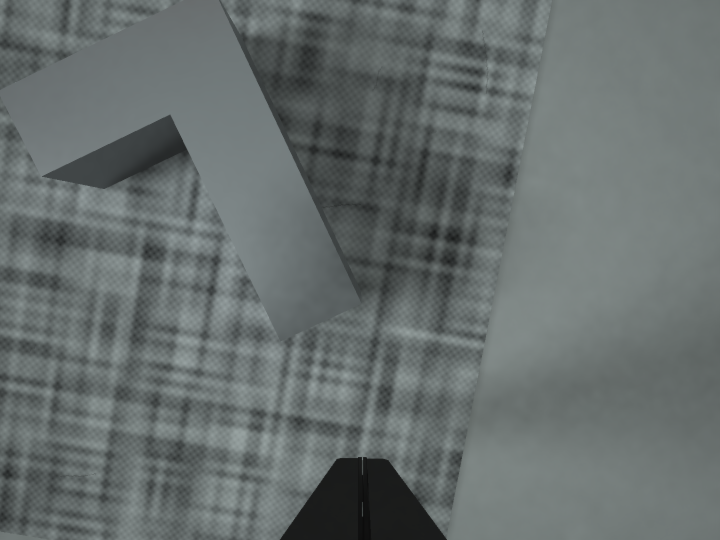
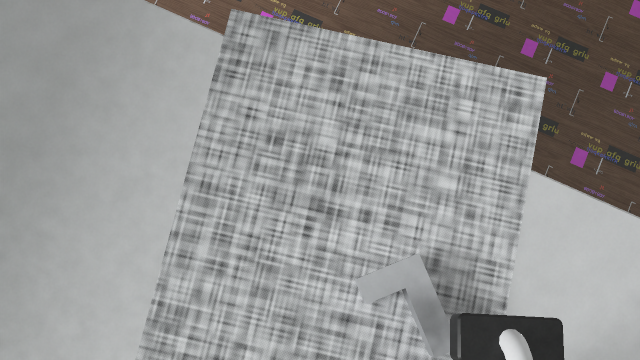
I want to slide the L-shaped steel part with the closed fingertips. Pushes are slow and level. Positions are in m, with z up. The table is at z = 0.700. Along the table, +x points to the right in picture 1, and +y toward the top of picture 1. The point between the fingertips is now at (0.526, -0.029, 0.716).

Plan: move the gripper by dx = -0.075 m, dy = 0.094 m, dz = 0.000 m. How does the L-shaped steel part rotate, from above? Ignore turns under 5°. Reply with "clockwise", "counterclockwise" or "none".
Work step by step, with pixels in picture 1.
The push goes from (362, 465) to (55, 93).
In picture 1, it goes mostly up.
The center of mass is at (217, 159). Projected to the push's height, it's at (213, 157).
The push's line passes left of the center of mass.
Pushing up, left of the center of mass, turns it clockwise.
Answer: clockwise
